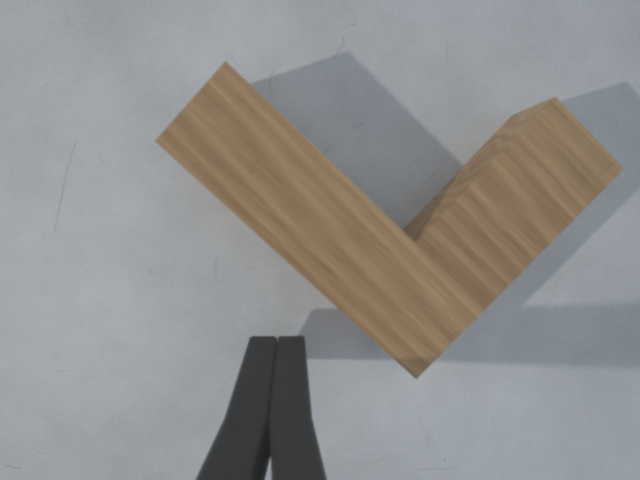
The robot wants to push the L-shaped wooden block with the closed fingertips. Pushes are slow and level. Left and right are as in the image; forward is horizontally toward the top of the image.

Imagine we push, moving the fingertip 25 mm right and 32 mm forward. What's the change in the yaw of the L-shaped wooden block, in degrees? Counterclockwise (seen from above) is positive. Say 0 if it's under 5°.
0
